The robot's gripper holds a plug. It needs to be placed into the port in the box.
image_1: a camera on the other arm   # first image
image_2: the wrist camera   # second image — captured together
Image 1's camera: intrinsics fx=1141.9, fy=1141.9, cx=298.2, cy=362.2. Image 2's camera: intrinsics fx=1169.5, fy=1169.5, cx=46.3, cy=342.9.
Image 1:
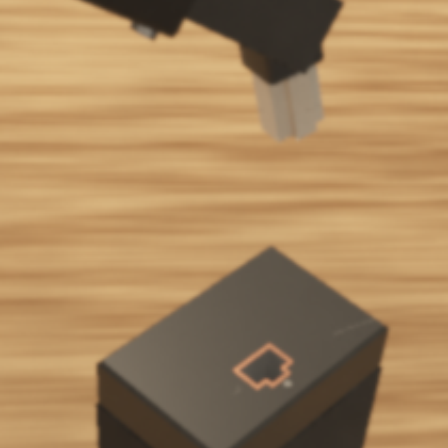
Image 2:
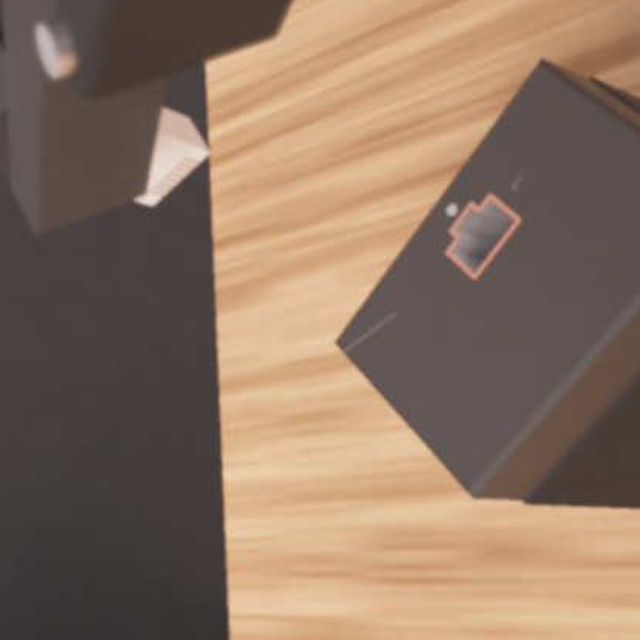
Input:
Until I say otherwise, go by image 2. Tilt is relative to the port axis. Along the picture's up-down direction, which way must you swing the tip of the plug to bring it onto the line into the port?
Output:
Upward

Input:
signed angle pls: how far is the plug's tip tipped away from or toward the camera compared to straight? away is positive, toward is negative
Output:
+13°

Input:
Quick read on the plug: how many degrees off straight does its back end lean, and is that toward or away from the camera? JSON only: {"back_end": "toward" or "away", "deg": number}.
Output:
{"back_end": "toward", "deg": 13}

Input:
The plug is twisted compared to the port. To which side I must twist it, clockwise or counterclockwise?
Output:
Counterclockwise

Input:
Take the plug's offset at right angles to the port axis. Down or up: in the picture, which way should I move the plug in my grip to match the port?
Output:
up
